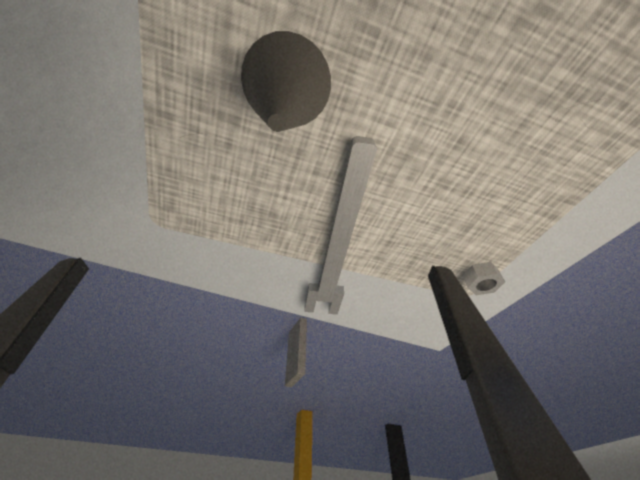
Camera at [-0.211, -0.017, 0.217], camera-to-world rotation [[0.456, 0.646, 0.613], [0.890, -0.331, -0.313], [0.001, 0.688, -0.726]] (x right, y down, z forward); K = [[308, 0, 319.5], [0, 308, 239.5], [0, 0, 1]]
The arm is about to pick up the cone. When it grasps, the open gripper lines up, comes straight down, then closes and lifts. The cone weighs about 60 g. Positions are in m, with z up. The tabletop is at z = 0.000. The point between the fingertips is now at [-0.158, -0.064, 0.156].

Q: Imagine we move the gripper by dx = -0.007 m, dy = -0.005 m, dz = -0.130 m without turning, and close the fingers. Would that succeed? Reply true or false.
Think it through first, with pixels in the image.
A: Open fingertips: [191, 95] and [362, 101]
Their height above the table: 0.026 m
Way in: clear.
The fingers overlap it by 0.036 m from their tips.
Width at the pads: 0.038 m
Once gripped, the pads press on it about 20° from head-on.
Weight: about 60 g
Center of mass: [284, 93], 0.001 m horizontally from the middle of where it's gripped
The pads can hold that.
Answer: true

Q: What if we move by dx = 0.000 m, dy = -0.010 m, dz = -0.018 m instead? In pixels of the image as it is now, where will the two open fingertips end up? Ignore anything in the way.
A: [95, 233] and [387, 240]

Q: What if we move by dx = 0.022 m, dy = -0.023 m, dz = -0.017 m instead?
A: [120, 282] and [374, 287]
